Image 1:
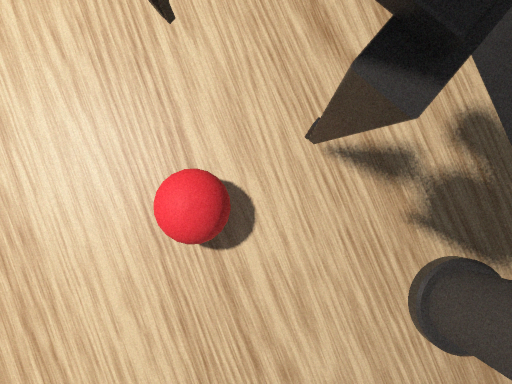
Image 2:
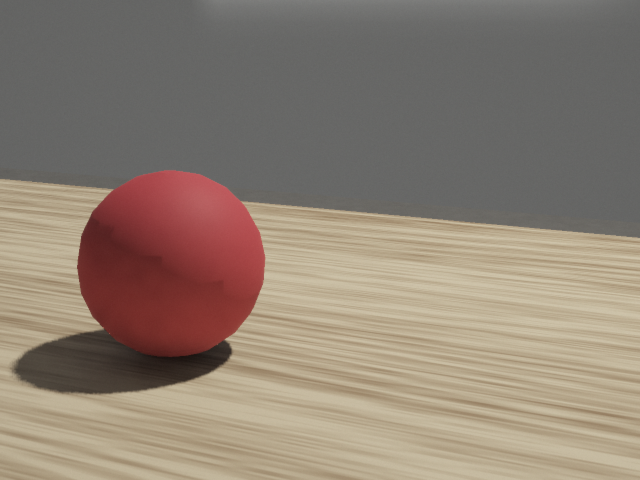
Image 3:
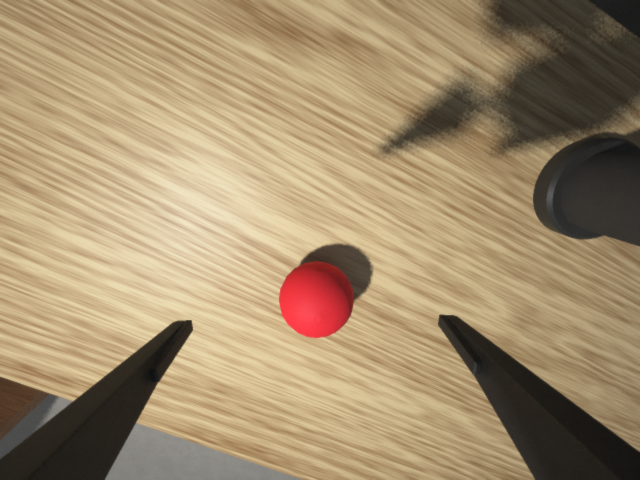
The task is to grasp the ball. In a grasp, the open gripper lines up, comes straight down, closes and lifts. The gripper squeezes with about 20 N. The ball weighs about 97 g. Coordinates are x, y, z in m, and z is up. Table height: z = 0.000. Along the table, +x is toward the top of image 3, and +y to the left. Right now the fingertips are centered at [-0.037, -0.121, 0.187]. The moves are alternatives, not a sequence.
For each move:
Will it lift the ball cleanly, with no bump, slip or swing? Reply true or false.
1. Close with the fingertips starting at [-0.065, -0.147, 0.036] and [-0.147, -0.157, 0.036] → false
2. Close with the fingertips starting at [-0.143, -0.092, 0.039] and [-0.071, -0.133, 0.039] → true
